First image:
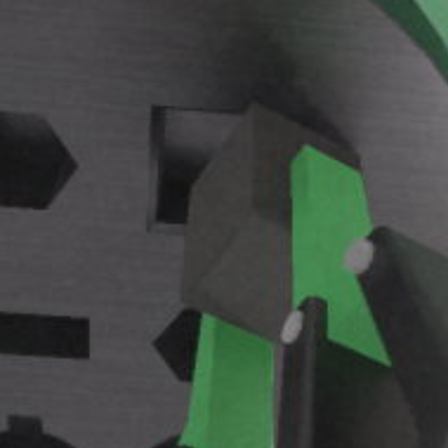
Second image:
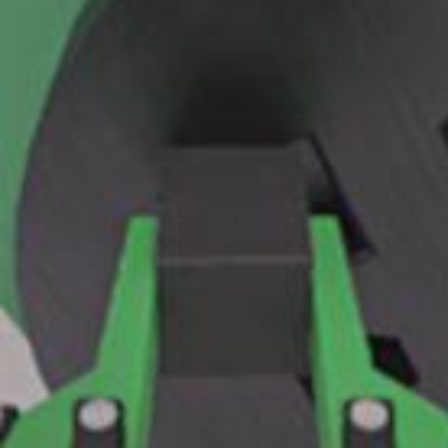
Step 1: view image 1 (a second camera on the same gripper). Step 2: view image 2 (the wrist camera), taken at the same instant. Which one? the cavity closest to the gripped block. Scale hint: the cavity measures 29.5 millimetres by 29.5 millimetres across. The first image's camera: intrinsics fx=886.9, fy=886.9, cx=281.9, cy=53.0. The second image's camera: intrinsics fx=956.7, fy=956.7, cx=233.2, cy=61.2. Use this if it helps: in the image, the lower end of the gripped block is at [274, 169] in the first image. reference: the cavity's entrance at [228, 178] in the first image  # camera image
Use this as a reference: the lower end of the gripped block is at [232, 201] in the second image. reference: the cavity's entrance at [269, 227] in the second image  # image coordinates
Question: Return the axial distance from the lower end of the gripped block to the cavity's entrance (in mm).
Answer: 0 mm
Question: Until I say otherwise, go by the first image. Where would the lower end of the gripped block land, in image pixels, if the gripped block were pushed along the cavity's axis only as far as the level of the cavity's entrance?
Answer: [274, 168]
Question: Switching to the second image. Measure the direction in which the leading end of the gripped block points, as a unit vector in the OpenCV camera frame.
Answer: [-0.01, -0.46, 0.89]
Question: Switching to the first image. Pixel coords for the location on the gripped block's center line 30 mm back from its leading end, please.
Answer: [276, 274]
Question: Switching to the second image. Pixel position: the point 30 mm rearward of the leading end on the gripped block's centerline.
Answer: [234, 308]
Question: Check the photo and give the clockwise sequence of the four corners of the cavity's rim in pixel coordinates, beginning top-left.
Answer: [167, 199], [307, 142], [368, 254], [234, 304]
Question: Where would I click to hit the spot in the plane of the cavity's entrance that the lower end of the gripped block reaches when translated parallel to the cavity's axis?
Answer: [232, 199]
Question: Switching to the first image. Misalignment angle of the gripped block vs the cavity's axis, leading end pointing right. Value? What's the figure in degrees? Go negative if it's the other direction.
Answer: -0.6
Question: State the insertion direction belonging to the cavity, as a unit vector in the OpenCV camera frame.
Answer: [-0.01, -0.49, 0.87]
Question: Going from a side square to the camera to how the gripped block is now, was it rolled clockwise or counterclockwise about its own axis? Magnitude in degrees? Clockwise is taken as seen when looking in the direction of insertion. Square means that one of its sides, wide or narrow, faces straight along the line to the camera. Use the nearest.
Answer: clockwise, 32.5°
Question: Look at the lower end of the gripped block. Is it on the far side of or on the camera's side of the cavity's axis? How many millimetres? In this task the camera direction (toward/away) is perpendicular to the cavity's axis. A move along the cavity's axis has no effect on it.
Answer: camera's side, 3 mm
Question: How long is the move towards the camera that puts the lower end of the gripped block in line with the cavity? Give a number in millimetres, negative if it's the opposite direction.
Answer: -3
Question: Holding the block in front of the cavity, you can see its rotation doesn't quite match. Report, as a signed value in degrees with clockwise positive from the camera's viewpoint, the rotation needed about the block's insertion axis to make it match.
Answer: -26.1 degrees
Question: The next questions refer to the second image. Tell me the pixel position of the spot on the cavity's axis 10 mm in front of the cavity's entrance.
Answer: [271, 261]
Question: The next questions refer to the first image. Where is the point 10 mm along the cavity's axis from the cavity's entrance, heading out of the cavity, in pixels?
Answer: [226, 209]
